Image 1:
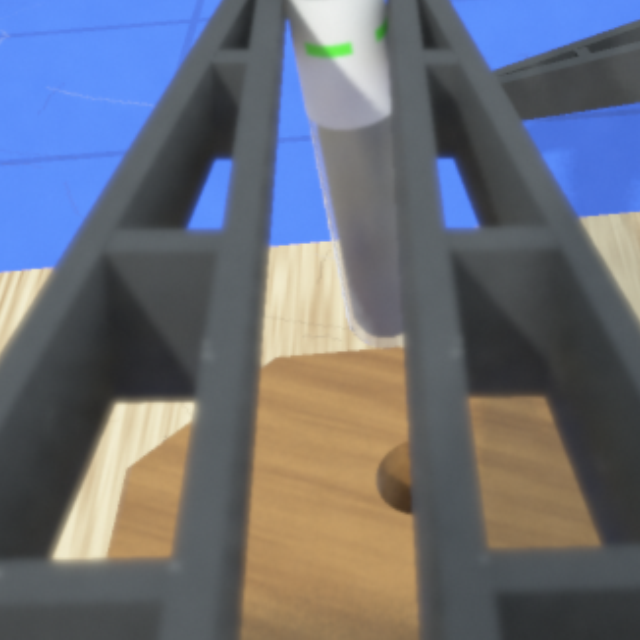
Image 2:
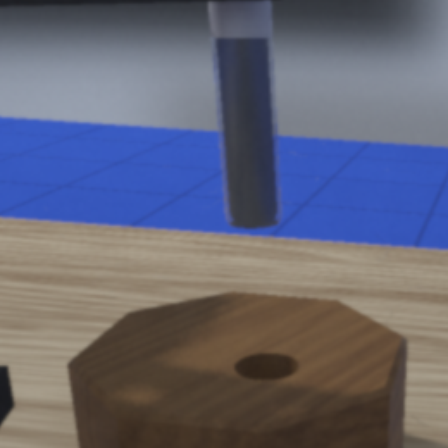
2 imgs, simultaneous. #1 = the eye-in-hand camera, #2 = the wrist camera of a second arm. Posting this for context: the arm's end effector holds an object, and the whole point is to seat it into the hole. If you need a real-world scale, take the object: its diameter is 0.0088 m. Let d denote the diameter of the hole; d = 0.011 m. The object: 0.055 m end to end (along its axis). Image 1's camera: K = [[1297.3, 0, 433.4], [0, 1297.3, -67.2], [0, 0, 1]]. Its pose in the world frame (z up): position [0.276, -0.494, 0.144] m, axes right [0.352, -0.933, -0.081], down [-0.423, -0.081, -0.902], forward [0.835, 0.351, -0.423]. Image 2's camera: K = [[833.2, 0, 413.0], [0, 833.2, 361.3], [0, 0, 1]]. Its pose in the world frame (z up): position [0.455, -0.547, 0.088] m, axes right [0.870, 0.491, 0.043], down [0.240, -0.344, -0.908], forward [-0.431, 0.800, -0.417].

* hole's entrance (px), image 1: (424, 475)
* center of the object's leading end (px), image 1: (390, 319)
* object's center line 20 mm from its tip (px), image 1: (363, 165)
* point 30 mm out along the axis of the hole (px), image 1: (399, 264)
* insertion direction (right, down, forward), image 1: [0.08, 0.90, 0.42]
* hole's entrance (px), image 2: (267, 366)
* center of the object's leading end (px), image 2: (254, 223)
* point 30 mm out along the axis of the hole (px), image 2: (261, 190)
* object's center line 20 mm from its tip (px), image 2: (245, 91)
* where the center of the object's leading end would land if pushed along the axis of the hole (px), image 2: (259, 361)
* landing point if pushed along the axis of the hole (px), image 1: (411, 488)
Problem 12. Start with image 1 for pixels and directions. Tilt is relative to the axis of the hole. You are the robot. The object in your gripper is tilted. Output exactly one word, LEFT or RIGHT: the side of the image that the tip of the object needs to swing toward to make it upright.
LEFT
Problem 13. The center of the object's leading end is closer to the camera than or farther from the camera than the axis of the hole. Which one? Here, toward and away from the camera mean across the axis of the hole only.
closer
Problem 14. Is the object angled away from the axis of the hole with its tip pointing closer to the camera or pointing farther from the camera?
farther
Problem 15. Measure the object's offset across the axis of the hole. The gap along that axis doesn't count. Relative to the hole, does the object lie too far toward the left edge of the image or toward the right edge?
It lies too far toward the left edge.
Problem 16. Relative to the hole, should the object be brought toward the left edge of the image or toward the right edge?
It should be brought toward the right edge.
